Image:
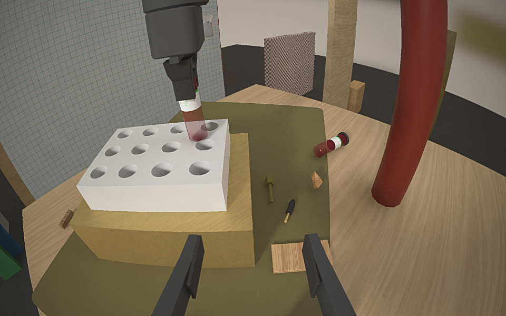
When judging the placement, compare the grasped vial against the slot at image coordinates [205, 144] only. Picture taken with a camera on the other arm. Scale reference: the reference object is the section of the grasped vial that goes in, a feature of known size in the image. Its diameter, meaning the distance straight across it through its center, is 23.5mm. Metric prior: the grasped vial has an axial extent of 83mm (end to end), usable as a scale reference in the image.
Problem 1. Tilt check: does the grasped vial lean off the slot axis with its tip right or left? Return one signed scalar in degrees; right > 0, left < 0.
3
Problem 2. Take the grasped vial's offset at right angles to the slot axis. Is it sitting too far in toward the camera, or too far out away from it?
Too far out away from it
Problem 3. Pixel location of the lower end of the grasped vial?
(198, 136)
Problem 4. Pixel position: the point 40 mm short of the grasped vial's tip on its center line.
(191, 107)
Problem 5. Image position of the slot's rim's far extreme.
(204, 139)
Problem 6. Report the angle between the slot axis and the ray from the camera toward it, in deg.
57 deg
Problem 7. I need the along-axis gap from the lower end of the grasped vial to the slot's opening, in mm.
2 mm
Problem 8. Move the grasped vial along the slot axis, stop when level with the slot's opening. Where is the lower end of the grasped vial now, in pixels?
(198, 138)
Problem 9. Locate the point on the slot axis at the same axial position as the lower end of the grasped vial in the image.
(205, 142)
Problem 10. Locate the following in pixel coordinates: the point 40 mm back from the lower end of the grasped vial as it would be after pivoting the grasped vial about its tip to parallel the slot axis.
(193, 107)
